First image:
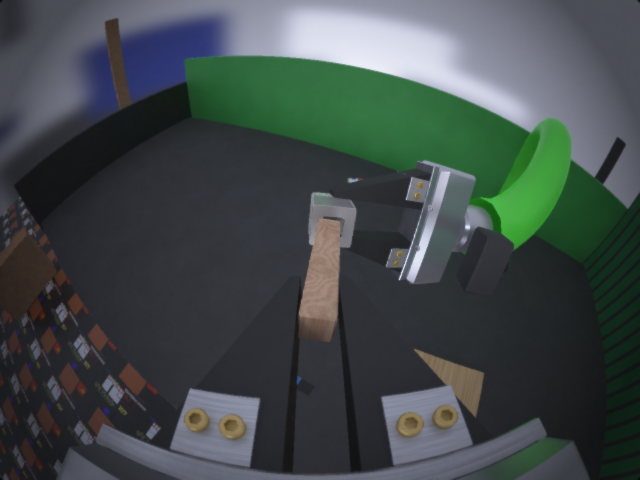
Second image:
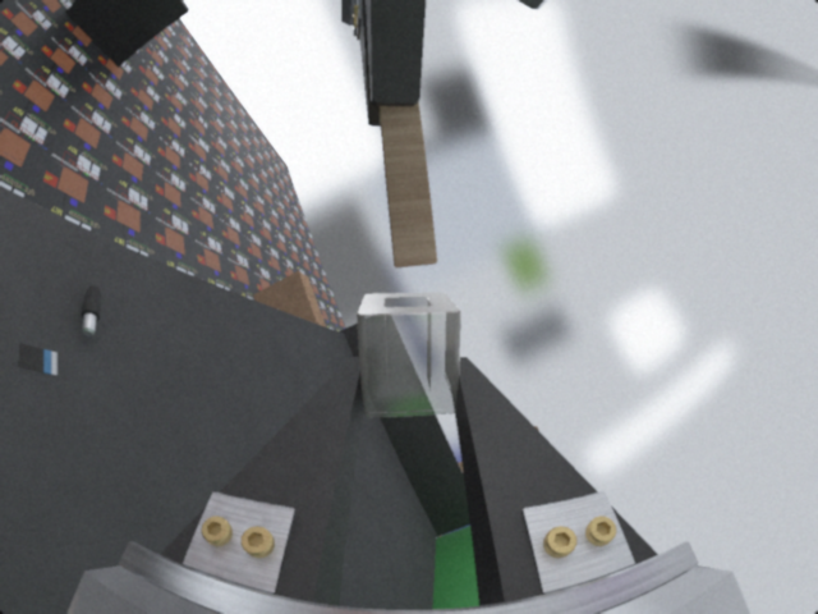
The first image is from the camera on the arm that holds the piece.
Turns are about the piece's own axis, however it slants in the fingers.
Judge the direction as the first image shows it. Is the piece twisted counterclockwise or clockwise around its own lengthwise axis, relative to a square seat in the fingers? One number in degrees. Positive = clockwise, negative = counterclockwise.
+7.3
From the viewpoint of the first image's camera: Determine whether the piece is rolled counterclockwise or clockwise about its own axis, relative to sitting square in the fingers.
clockwise
